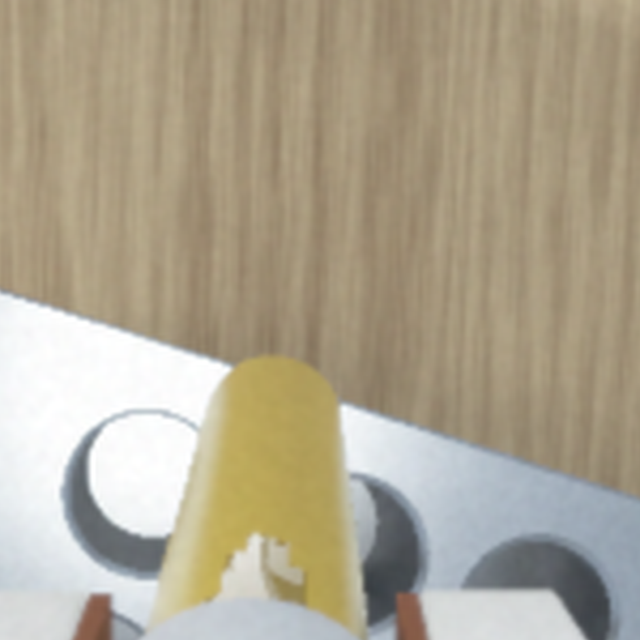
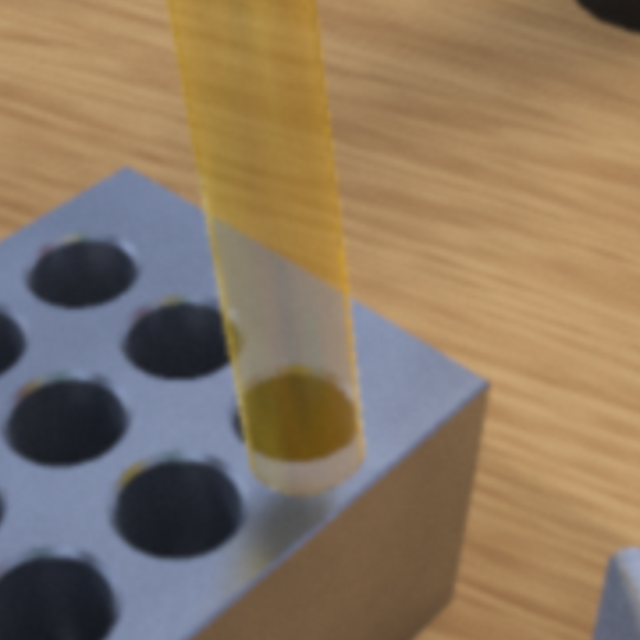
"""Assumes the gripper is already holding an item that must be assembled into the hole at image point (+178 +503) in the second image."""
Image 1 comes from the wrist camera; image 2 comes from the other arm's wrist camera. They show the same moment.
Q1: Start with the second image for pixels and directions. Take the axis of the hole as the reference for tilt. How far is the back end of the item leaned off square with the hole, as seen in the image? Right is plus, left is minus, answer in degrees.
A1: -7°
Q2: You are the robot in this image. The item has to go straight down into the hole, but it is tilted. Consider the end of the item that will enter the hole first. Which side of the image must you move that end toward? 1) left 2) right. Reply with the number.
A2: 1
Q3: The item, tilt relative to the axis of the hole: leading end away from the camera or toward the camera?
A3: Toward
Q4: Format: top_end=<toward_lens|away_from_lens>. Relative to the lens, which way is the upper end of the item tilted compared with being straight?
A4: top_end=away_from_lens
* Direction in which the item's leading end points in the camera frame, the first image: [0.00, -0.33, 0.95]
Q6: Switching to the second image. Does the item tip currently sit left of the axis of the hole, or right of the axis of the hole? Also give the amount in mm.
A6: Right, 16.9 mm
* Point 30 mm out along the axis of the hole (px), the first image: [373, 587]
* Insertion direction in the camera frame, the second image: [0.01, 0.67, 0.74]
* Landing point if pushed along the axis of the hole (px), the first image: [269, 423]
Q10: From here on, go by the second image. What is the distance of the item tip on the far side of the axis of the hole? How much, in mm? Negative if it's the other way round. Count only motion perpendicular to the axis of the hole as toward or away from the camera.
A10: 0.7
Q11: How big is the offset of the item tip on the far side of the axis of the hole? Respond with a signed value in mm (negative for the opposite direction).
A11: 0.7
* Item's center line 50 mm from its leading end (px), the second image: [256, 103]
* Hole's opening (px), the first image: [345, 557]
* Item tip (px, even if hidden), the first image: [272, 424]
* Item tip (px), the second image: [307, 460]
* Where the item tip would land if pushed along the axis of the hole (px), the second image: [306, 496]
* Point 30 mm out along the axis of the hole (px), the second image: [164, 335]
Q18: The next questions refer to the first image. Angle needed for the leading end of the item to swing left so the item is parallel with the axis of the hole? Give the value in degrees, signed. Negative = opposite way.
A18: 4
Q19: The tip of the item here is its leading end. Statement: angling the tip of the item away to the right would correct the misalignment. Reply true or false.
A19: false
